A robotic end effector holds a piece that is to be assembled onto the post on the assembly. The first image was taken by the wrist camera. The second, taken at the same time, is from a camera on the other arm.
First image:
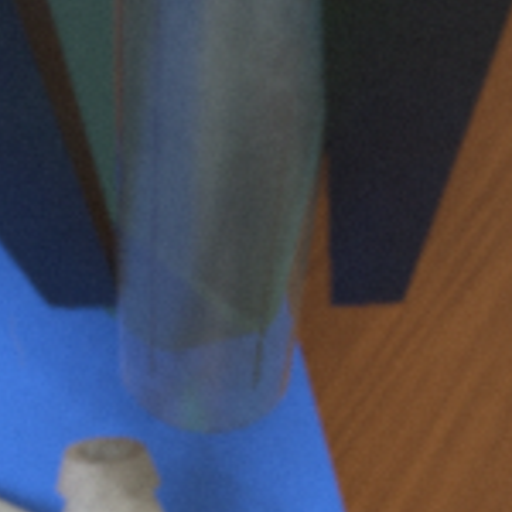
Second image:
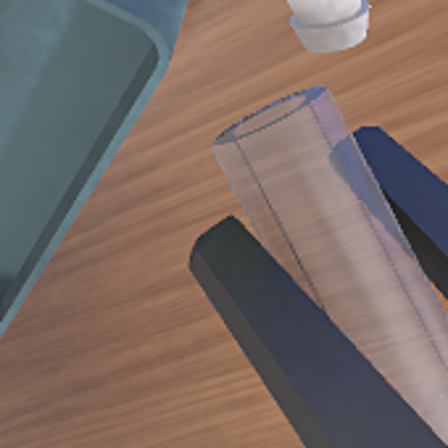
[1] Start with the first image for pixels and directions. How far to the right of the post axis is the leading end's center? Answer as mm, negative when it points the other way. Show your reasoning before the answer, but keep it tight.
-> Leading end at x=205, y=366, post at x=105, y=449
Gap along the axis ≈ 6.3 mm
Pushed straight on, it lands at x=209, y=433
Its miss has a component of 104.9 px right
Scale that way ≈ 11.1 px/mm
Offset = 104.9 / 11.1 = 9.5 mm
Answer: 9.5
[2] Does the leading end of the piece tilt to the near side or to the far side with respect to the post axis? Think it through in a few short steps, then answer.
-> If it were straight, the piece would be seen about 74° from end-on
It's seen about 40° from end-on
Its back end leans 74 - 40 = 34° to the near side, so its leading end points to the far side
Answer: Far side
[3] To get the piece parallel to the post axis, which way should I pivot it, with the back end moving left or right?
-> Left
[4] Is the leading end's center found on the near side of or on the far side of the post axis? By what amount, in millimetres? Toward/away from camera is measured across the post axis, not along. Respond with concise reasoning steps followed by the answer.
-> The first image: leading end at x=205, y=366, post at x=105, y=449
The second image: leading end at x=269, y=116, post at x=335, y=39
Let g be the gap along the axis, d the offset away from the first image's camera, and s the offset to the right in the first image
s ≈ 9.5 mm
In the first image it looks 6.7 mm out along the axis: 0.95 g + 0.32 d - 0.01 s = 6.7
In the second image it looks 6.9 mm out along the axis: 0.94 g - 0.29 d + 0.2 s = 6.9
Solving: g = 6.2 mm, d = 2.8 mm
Answer: 2.8 mm to the far side
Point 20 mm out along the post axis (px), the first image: x=81, y=216
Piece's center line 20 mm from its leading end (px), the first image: x=217, y=193
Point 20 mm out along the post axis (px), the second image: x=367, y=188
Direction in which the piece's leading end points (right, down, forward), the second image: [-0.46, -0.89, -0.02]
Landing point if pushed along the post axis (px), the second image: x=255, y=66
